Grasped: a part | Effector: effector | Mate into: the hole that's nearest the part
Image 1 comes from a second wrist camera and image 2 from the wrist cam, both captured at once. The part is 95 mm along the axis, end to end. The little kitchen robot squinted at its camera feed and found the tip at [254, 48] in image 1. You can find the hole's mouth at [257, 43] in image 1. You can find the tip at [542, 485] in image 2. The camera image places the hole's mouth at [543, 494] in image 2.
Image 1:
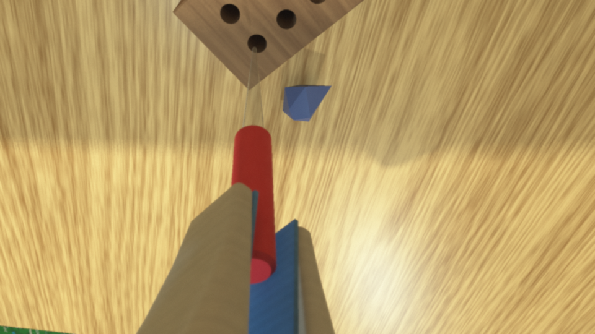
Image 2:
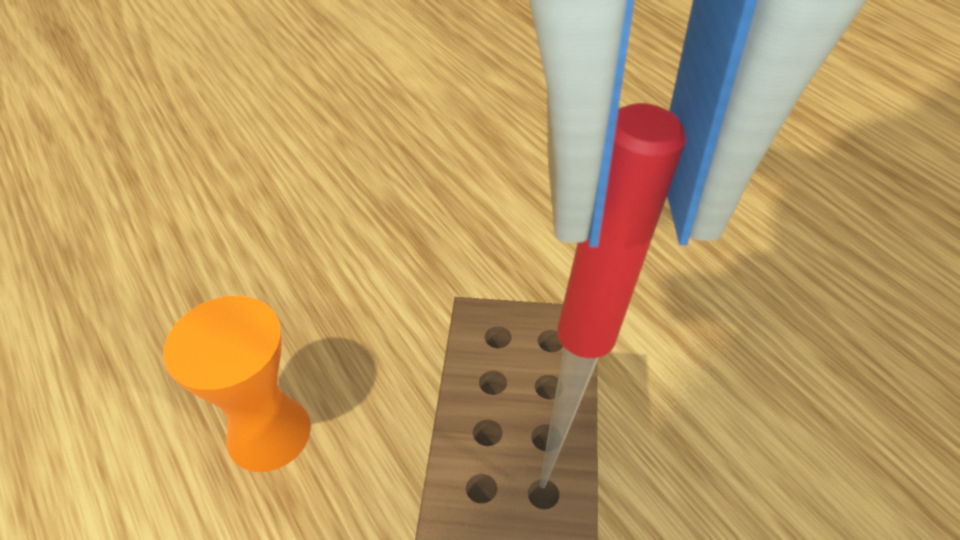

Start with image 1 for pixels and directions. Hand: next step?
Swing the part's back end 4° to the left and 2° nearer to the camera, pivoting on its tip. Move the part 1 mm to the right. Then slide it straight in.
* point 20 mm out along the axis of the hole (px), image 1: [252, 67]
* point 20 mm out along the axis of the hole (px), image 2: [548, 451]
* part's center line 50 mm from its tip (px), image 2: [582, 348]
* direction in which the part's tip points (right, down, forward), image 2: [-0.06, 0.66, 0.75]
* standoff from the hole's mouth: 5 mm
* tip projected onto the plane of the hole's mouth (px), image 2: [541, 495]
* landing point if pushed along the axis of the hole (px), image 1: [255, 43]
